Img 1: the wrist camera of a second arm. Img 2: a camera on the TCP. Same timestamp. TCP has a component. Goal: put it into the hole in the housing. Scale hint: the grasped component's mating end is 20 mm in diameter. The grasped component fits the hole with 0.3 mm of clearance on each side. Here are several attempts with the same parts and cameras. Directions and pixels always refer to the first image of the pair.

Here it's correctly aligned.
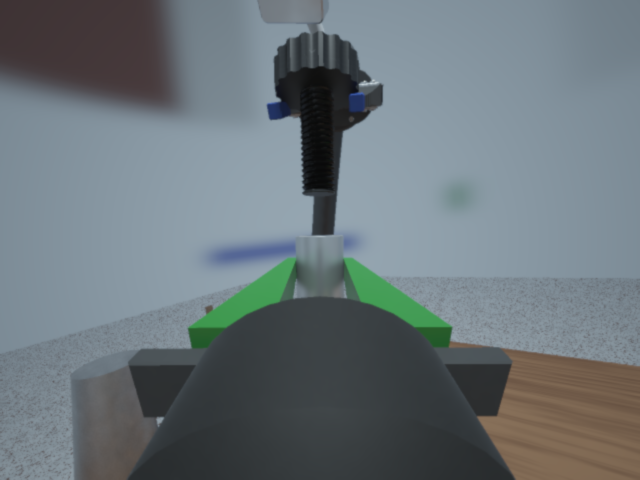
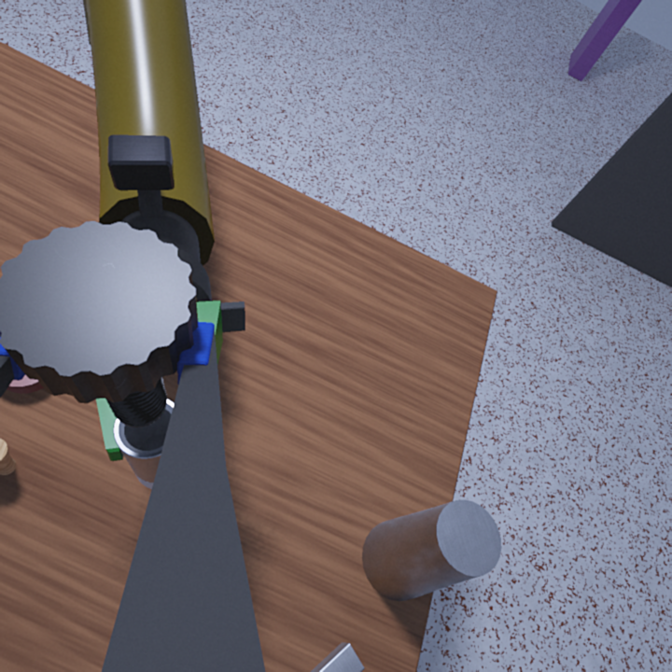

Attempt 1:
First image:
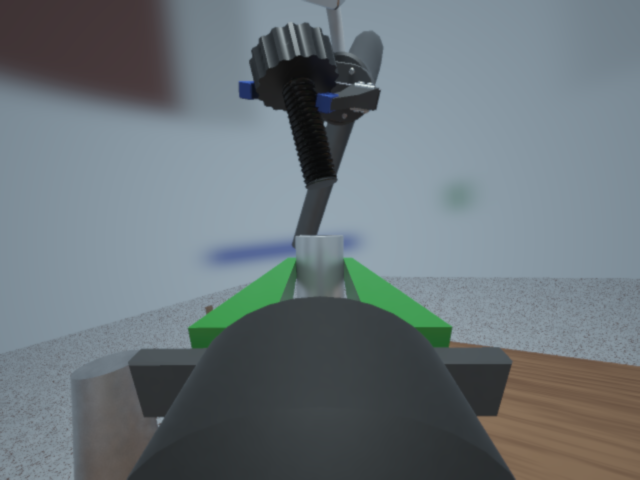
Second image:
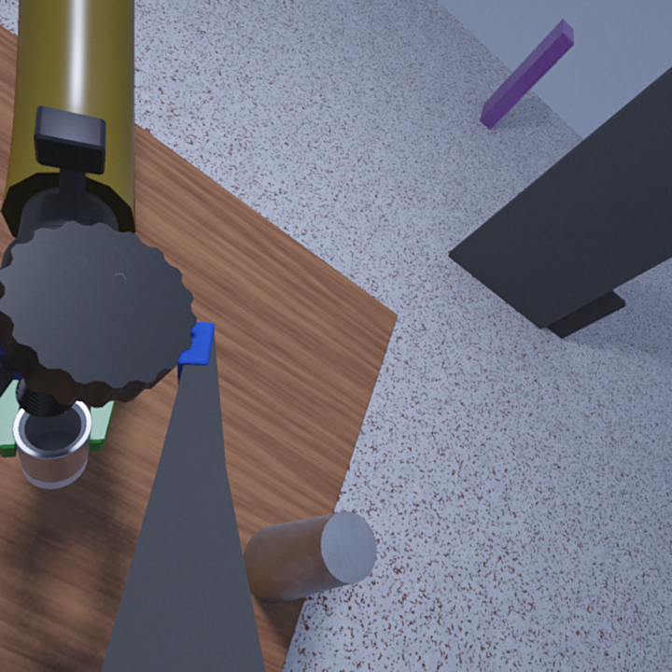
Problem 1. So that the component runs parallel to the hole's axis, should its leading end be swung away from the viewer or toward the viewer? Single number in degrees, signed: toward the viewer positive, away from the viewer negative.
-2.2
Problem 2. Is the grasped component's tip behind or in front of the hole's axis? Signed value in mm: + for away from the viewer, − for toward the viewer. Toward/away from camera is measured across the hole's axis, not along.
-2.4
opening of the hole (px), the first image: x=319, y=235

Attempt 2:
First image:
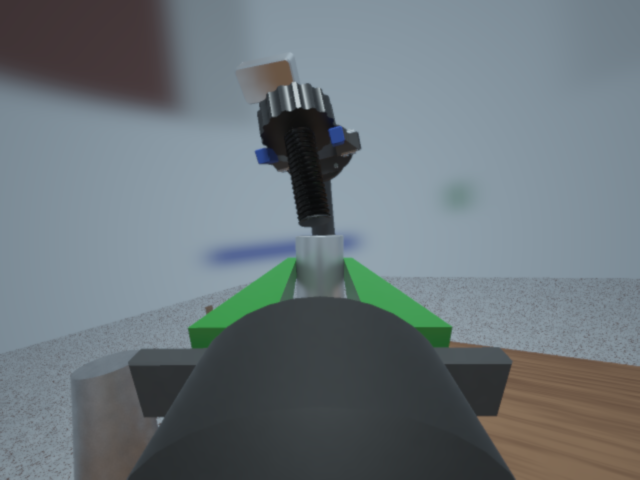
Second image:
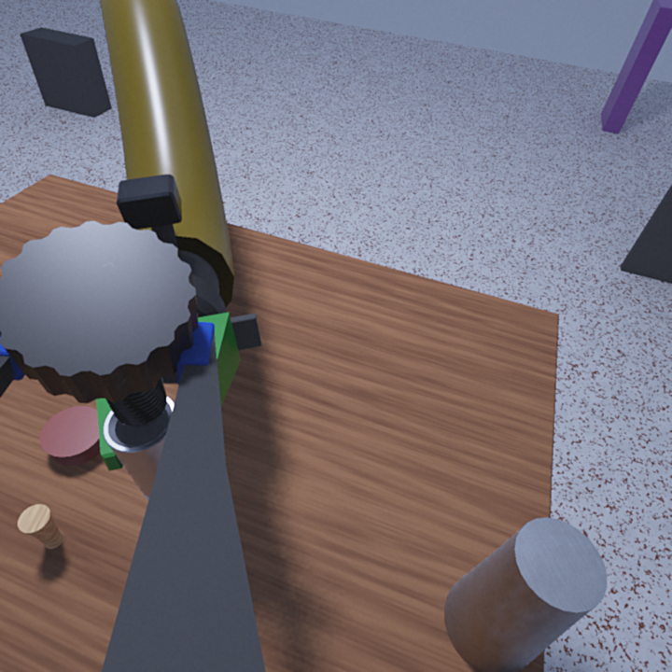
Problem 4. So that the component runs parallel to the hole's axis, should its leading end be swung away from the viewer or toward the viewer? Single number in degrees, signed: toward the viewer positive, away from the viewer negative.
-14.6
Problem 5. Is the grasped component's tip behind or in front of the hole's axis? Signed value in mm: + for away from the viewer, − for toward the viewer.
-1.7
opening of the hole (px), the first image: x=319, y=235

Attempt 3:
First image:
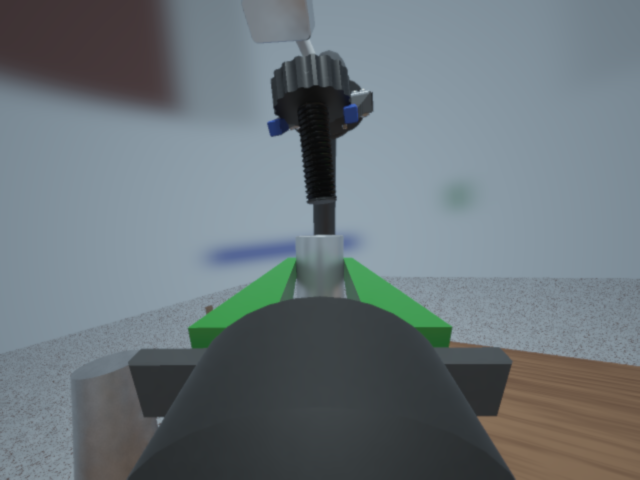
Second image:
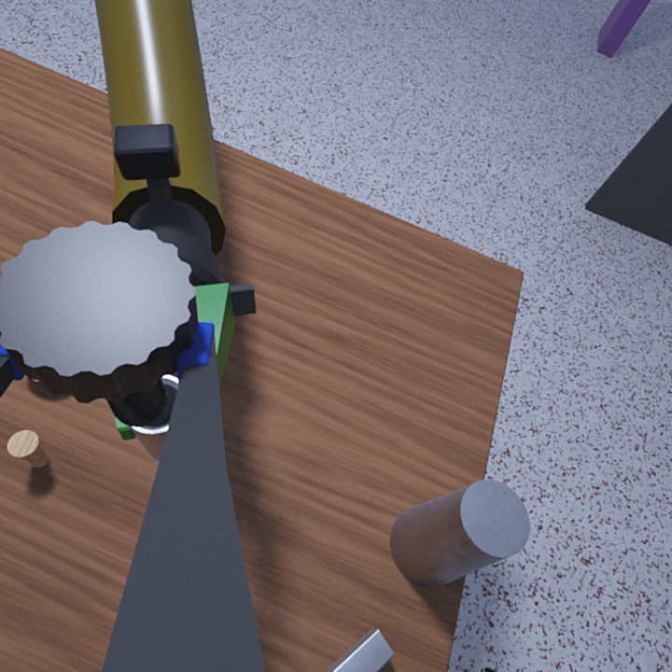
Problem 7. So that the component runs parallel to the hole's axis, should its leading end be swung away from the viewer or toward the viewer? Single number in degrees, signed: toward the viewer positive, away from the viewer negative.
-1.0
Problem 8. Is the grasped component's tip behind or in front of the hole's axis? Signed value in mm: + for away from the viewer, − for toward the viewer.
9.0
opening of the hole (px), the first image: x=319, y=235
